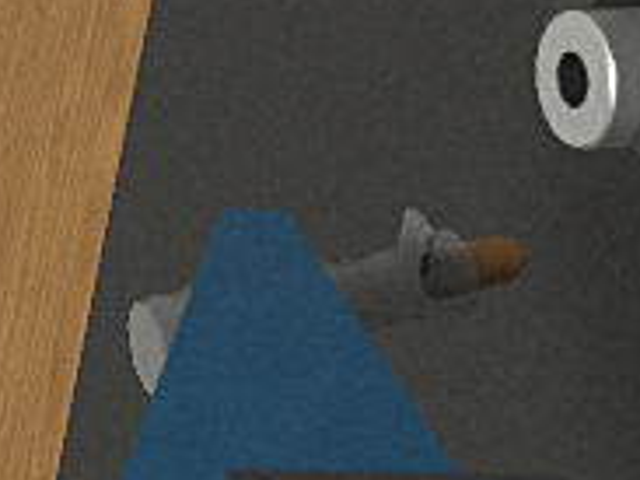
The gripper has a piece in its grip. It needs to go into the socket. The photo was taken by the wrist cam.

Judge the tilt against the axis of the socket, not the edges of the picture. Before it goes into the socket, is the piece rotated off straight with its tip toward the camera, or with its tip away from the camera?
It's rotated with its tip away from the camera.
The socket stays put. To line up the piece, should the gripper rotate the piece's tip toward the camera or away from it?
Rotate the tip 6° toward the camera.
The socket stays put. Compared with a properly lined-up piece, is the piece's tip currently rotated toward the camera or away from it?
The tip is rotated 6° away from the camera.
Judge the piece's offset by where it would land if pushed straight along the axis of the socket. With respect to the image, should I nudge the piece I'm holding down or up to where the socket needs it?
up
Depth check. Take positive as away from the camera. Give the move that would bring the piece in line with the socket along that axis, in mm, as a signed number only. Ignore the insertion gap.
-15.6
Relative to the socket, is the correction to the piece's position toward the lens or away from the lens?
Toward the lens
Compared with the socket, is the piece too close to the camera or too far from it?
Too far
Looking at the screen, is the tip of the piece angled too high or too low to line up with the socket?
Too high
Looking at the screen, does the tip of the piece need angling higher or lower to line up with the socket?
Lower
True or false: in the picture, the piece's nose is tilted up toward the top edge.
True
